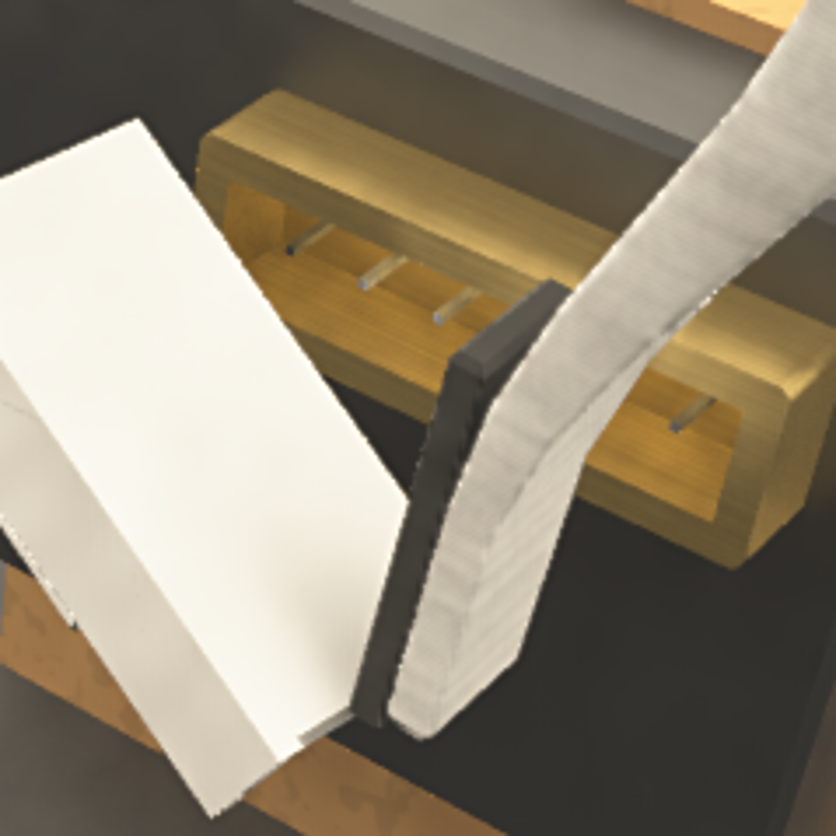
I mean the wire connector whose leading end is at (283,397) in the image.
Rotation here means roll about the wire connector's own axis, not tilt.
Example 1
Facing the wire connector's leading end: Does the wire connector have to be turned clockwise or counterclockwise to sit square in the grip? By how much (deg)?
clockwise, 24°
